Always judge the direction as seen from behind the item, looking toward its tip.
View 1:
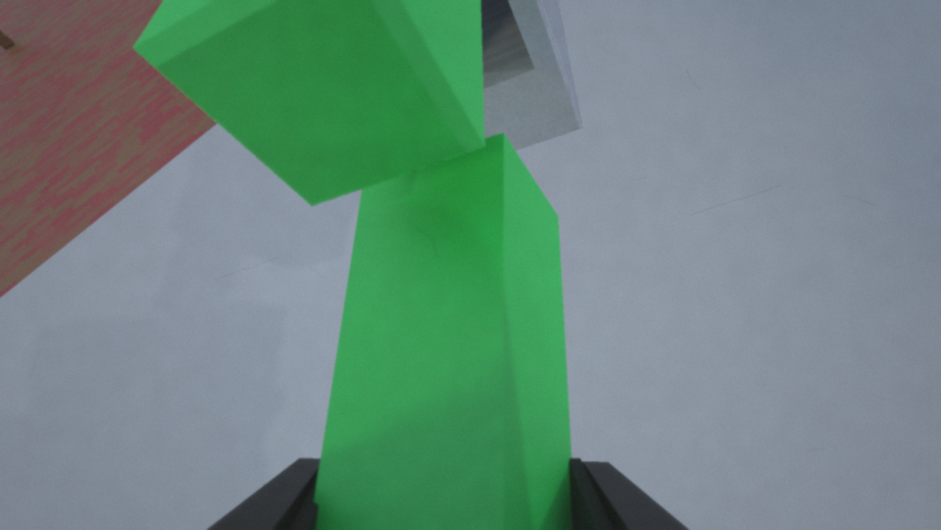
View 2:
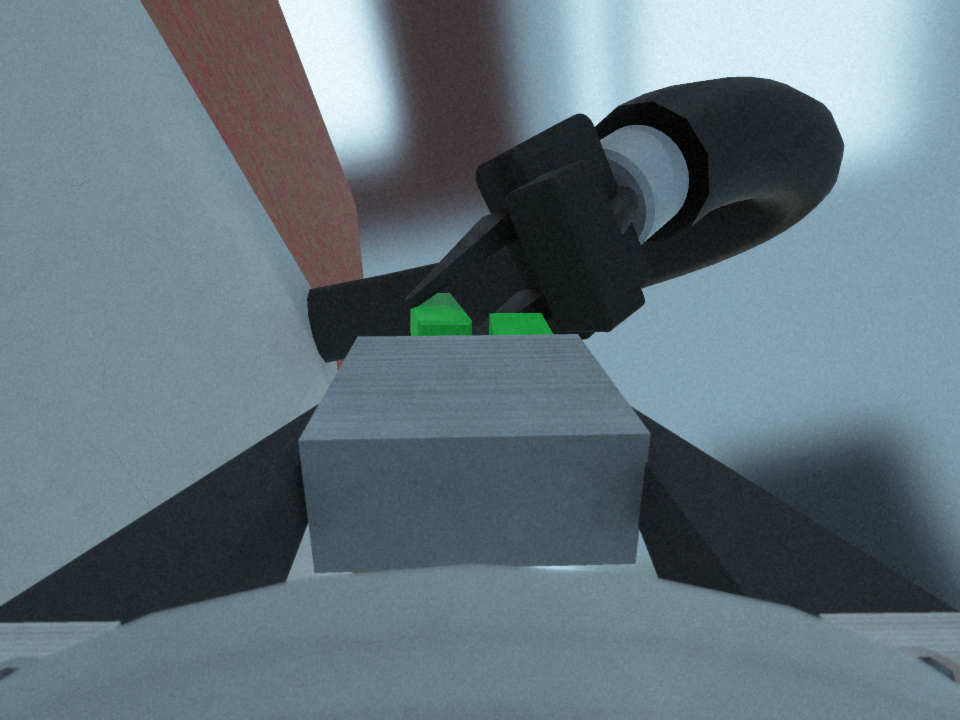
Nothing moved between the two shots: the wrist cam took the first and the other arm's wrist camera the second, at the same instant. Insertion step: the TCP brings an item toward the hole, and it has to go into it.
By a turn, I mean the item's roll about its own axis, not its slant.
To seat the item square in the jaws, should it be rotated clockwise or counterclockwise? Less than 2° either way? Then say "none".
Clockwise
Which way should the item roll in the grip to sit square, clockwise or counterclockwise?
Clockwise
